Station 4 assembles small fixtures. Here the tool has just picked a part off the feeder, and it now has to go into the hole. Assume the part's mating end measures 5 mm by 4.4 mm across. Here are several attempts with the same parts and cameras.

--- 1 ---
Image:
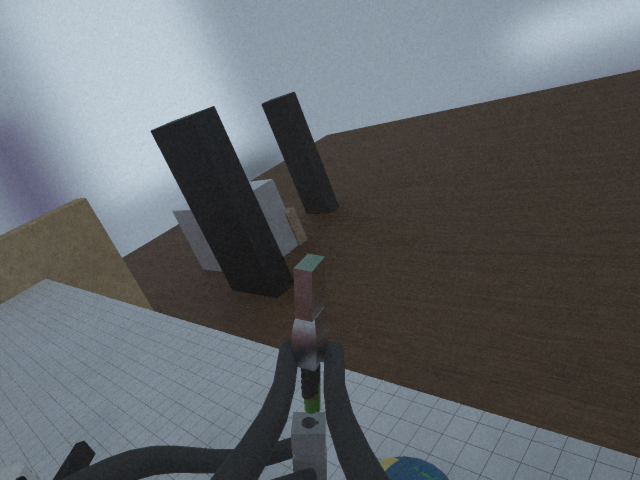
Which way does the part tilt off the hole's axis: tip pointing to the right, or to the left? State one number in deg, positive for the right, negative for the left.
-2
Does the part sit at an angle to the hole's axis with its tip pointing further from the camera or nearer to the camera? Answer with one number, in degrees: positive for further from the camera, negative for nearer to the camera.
0
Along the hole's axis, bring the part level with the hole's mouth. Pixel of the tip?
[311, 420]

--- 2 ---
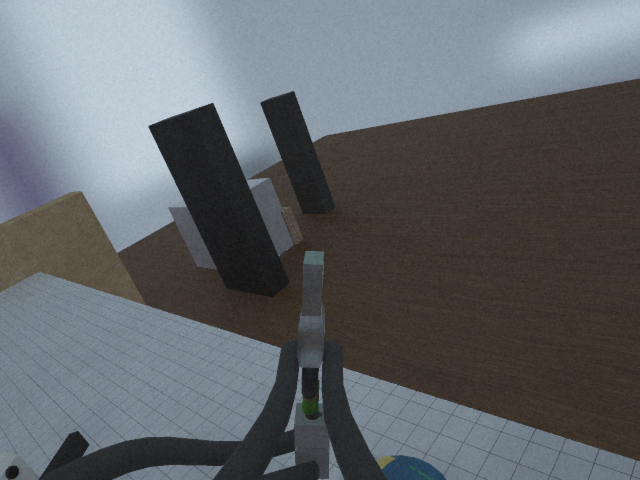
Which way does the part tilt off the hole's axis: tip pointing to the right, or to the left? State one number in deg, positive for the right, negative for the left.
-2
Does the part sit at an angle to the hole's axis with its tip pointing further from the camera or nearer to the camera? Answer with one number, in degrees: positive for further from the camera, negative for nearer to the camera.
-4
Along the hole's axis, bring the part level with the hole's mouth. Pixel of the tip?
[309, 411]

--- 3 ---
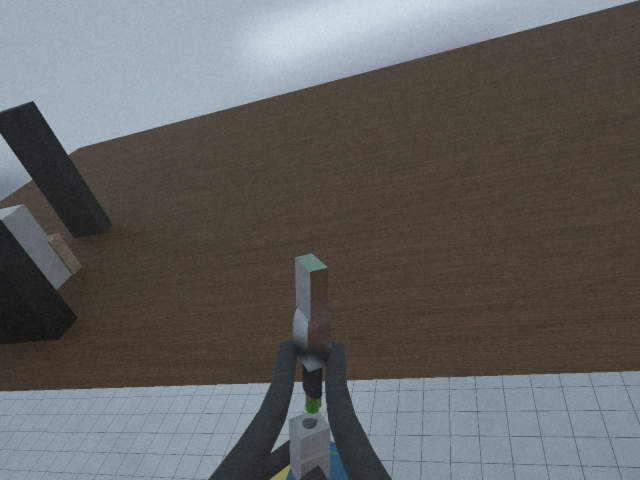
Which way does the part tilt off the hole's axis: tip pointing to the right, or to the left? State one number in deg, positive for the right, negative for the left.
0
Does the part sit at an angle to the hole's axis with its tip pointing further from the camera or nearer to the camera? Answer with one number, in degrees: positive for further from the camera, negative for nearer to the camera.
0
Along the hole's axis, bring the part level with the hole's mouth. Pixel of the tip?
[312, 427]

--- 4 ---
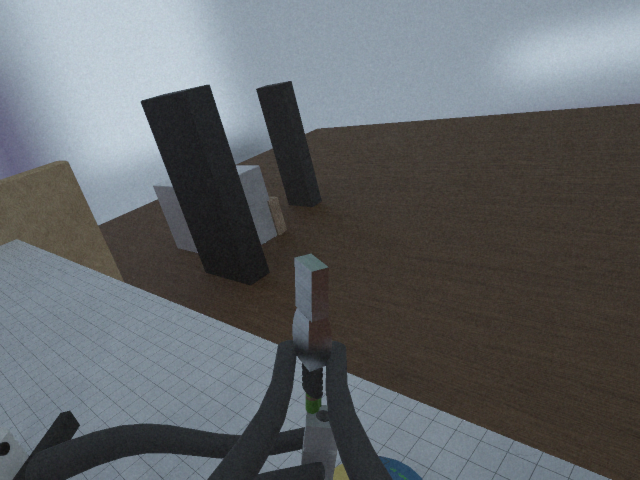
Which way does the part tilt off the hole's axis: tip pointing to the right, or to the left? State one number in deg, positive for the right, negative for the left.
6
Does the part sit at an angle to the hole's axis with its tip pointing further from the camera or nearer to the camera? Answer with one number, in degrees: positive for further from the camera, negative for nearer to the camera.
0
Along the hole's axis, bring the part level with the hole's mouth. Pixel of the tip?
[312, 409]
